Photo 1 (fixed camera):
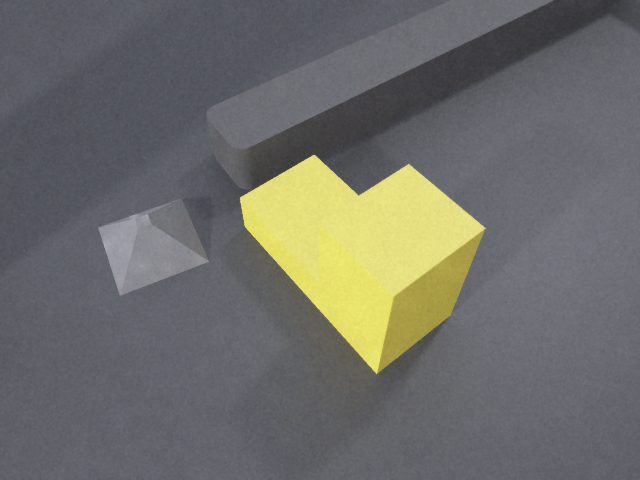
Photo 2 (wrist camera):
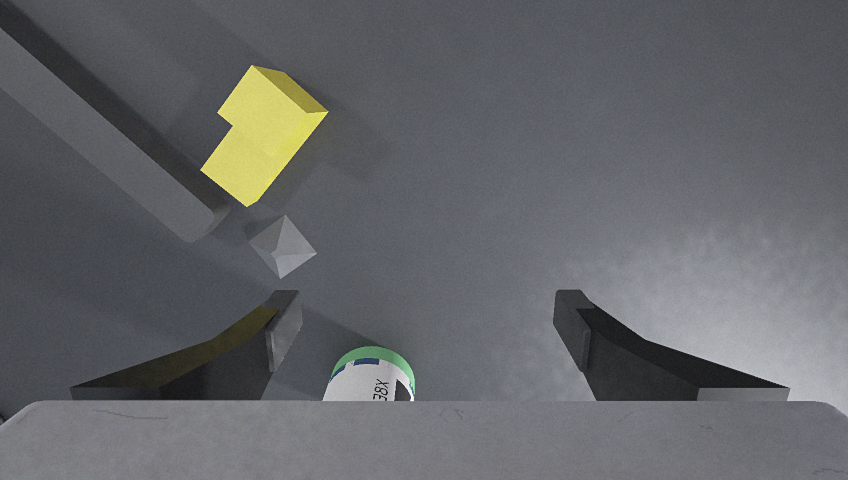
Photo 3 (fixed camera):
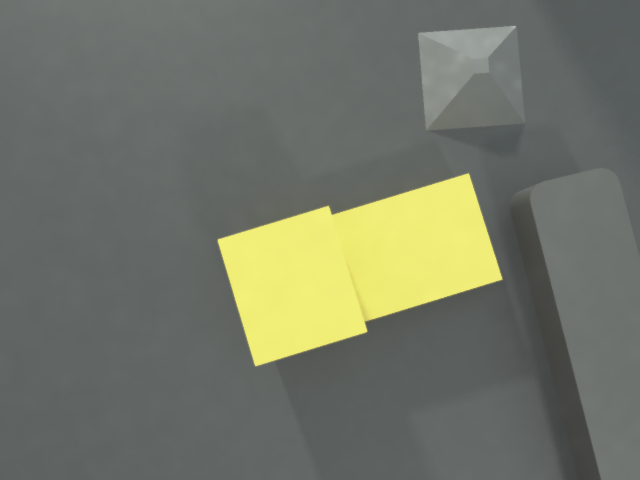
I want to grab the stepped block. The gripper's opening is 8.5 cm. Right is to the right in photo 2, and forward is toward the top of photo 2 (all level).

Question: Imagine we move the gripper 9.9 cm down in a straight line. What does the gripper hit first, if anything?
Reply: Nothing
